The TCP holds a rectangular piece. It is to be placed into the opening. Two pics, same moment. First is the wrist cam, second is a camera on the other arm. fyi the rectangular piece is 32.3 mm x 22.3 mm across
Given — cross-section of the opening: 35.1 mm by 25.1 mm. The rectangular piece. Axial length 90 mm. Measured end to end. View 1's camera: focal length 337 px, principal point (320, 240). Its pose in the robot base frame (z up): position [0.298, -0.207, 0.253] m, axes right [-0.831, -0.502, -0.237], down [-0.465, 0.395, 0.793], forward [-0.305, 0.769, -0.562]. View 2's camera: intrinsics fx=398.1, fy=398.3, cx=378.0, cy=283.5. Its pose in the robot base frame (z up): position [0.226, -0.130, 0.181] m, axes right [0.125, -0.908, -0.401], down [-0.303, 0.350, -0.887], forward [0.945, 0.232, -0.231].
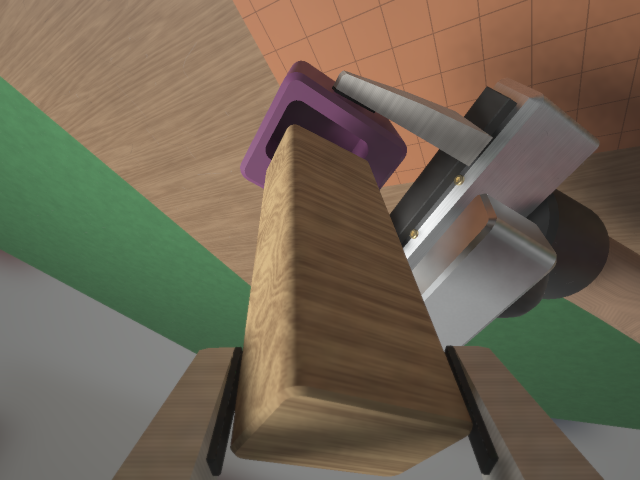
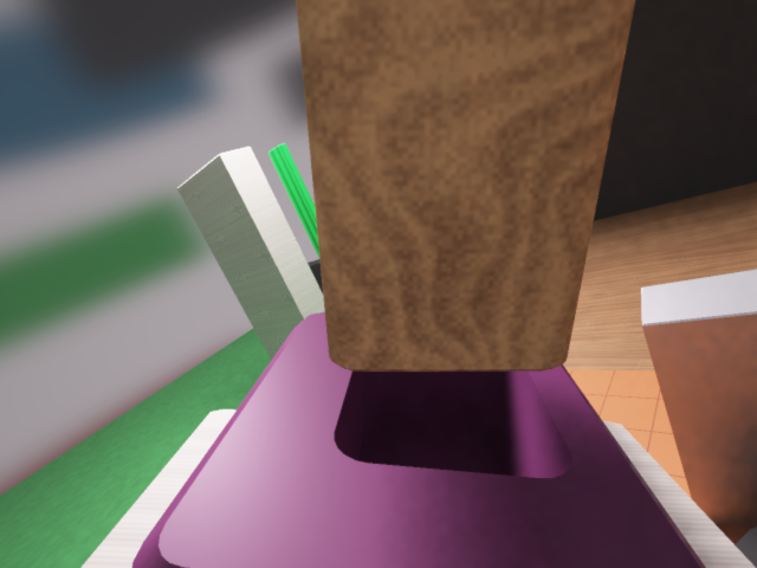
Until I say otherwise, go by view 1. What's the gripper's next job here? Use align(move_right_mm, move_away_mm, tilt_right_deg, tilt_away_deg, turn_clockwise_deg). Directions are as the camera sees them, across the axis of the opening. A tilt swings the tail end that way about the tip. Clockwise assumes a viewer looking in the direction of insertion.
align(-0.4, -2.7, -4, -5, 3)
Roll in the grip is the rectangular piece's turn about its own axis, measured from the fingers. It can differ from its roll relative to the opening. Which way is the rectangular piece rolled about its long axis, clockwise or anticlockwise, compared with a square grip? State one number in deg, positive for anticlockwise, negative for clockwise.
-29
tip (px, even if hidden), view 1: (317, 168)
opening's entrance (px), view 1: (316, 150)
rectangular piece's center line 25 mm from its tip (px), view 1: (322, 206)
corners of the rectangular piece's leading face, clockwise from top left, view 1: (291, 123), (368, 163), (339, 206), (266, 174)
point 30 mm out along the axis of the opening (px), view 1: (316, 182)
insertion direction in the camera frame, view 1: [0.00, -0.55, 0.84]
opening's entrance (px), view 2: (441, 376)
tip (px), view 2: (432, 298)
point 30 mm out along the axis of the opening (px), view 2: (461, 148)
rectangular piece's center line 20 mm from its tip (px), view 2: (437, 128)
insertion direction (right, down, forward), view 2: [-0.03, 0.95, 0.31]
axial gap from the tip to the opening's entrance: 12.0 mm
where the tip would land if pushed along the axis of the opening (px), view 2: (426, 381)
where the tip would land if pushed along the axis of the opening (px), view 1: (317, 157)
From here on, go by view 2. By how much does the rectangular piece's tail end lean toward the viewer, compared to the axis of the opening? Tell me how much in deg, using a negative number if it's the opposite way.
6
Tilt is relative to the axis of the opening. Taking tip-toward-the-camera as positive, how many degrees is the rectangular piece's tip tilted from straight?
-6 degrees
